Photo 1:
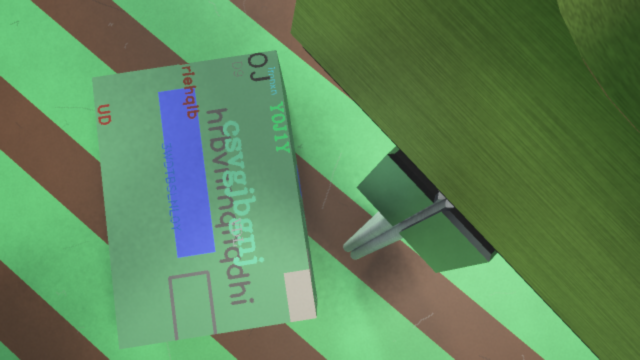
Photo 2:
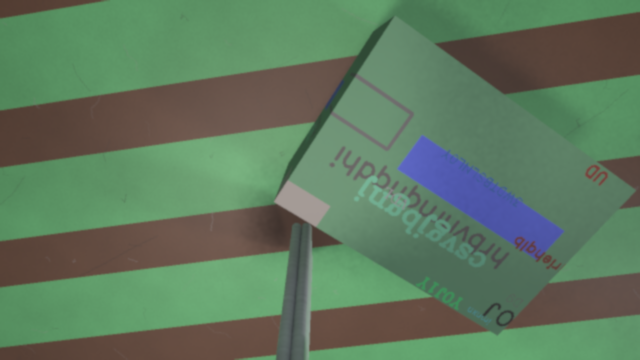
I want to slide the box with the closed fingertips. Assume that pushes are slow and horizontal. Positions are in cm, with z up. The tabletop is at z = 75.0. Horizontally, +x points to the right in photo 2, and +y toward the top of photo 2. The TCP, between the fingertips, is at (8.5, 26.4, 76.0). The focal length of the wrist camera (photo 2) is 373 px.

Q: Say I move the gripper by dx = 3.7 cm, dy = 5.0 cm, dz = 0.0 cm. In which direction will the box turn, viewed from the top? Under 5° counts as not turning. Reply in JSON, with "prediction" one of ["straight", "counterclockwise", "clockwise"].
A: {"prediction": "clockwise"}
